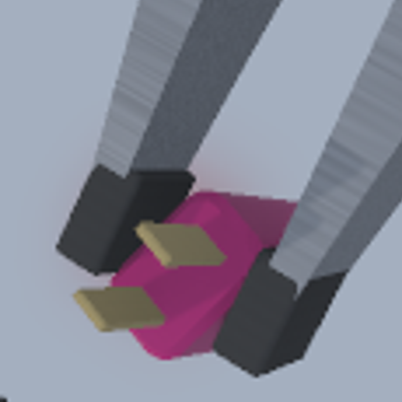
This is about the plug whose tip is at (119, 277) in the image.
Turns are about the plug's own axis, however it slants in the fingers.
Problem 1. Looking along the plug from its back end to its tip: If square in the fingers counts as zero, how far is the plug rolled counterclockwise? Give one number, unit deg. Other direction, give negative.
+18

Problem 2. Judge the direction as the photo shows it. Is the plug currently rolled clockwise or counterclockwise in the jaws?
clockwise
